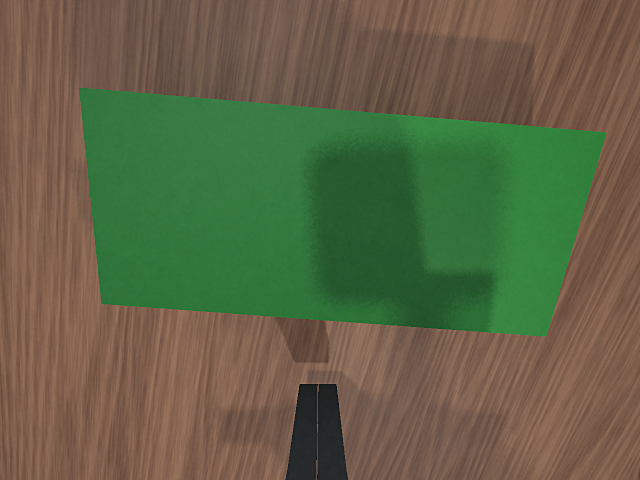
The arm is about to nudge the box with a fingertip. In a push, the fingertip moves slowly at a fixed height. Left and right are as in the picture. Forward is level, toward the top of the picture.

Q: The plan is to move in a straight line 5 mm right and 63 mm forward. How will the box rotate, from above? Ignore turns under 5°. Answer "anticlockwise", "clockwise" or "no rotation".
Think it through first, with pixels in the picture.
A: The push goes from (317, 392) to (332, 217).
In the picture, it goes mostly up.
The center of mass is at (333, 212).
The push's line passes through the center of mass.
Pushing up, through the center of mass, slides it with almost no turn.
Answer: no rotation
